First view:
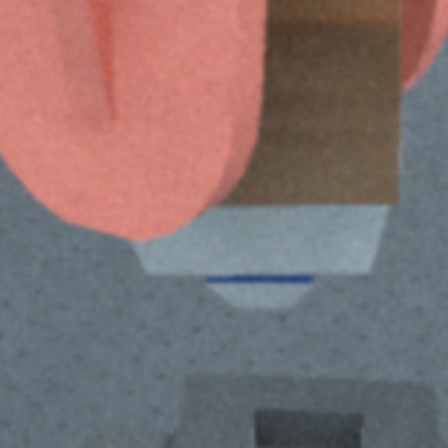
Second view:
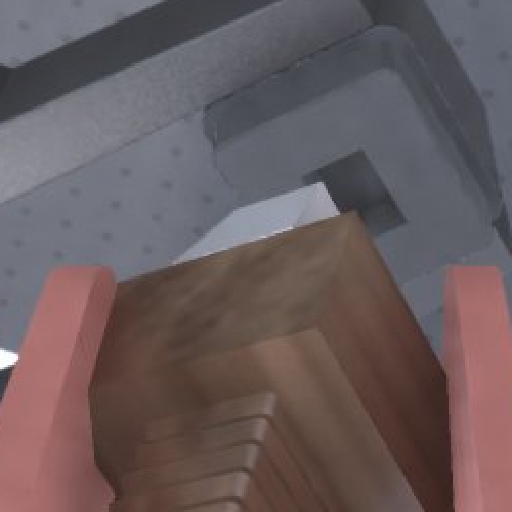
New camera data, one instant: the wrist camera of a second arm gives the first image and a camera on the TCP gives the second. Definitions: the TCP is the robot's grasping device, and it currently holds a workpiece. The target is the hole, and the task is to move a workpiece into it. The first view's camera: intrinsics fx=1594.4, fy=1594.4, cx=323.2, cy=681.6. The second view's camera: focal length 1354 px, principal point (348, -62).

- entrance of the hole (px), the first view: (309, 429)
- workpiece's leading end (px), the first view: (265, 297)
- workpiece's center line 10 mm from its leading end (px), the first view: (256, 189)
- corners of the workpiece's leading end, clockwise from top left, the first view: (239, 286), (292, 286), (290, 307), (237, 307)
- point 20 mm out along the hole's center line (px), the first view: (318, 209)
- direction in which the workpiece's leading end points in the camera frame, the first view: [0.04, 0.66, 0.75]
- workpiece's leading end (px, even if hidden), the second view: (337, 241)
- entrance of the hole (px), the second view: (354, 200)
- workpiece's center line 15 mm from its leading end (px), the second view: (299, 356)
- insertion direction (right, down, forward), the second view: [0.00, -0.39, 0.92]
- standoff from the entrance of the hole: 12.1 mm
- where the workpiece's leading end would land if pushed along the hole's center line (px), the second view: (338, 166)
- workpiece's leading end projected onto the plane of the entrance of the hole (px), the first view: (262, 425)
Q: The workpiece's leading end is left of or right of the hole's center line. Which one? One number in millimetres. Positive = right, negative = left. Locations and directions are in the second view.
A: -1.6
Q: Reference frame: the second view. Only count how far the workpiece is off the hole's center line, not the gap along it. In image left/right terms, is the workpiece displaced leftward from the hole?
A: Yes
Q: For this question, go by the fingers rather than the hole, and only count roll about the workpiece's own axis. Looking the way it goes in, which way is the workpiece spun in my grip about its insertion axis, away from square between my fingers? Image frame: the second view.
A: Counterclockwise
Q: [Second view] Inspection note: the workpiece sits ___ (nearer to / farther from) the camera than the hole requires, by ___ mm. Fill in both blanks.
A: Nearer to, 3.8 mm
